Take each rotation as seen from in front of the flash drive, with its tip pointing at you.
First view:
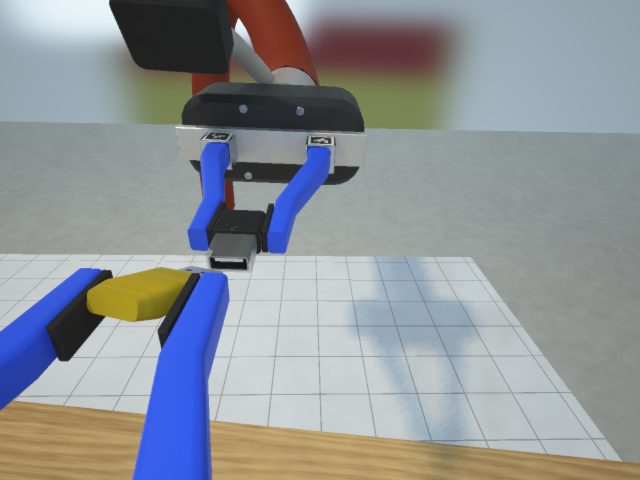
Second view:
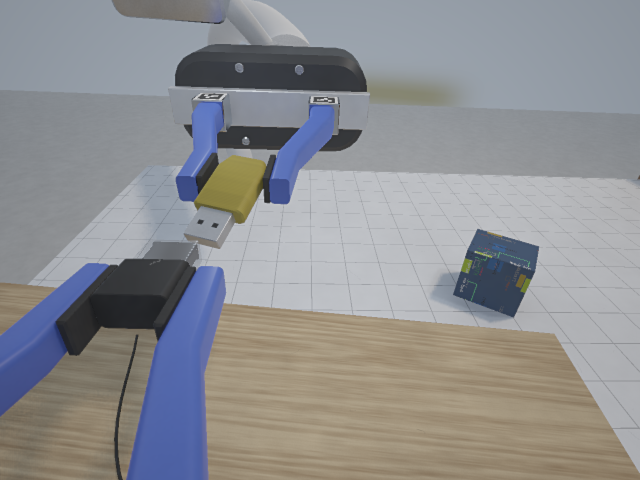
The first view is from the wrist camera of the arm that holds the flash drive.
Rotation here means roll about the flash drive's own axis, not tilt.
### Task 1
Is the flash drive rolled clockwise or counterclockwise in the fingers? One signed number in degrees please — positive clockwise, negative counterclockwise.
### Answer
-4
